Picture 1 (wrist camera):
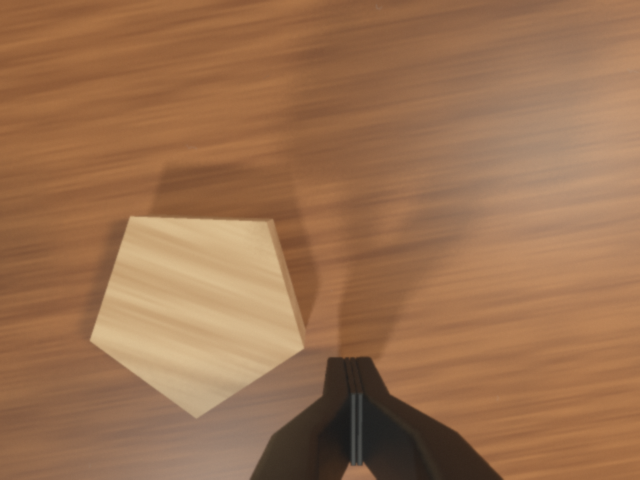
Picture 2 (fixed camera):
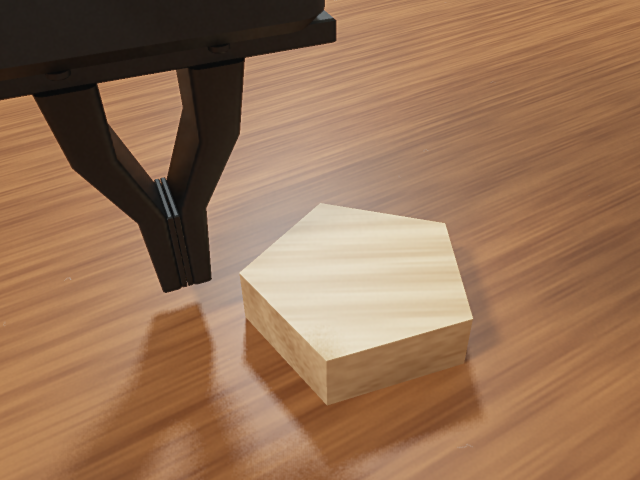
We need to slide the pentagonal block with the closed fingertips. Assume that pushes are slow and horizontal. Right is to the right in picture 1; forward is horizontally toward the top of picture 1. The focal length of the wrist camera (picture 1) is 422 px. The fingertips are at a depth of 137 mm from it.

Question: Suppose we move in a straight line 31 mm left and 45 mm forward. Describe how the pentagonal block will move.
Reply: It slides, and turns counterclockwise by about 45° (seen from above).

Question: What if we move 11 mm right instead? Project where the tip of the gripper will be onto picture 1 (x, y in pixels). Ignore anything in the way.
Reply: (384, 387)

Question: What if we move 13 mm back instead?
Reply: (349, 425)

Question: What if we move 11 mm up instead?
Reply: (352, 403)
